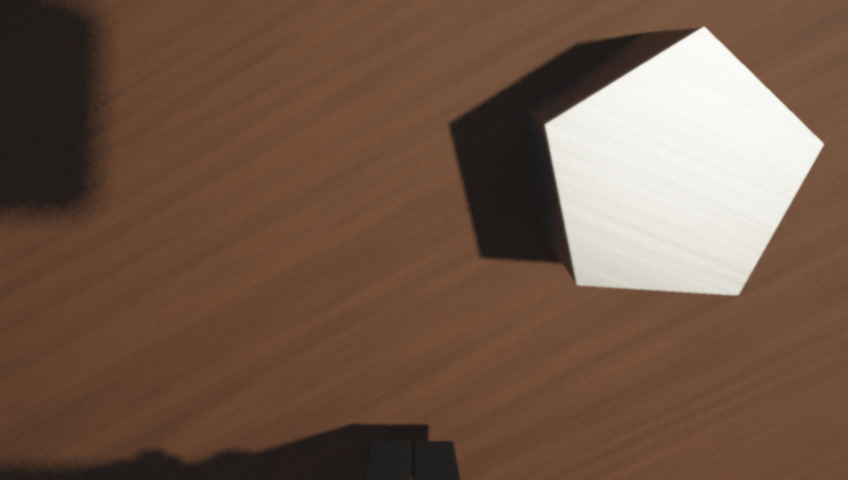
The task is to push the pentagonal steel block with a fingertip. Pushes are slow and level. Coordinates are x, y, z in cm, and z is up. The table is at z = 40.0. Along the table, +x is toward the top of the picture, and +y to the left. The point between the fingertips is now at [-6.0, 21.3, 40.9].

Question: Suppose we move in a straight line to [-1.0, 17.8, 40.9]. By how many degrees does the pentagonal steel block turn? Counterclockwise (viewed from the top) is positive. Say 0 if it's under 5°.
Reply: 0
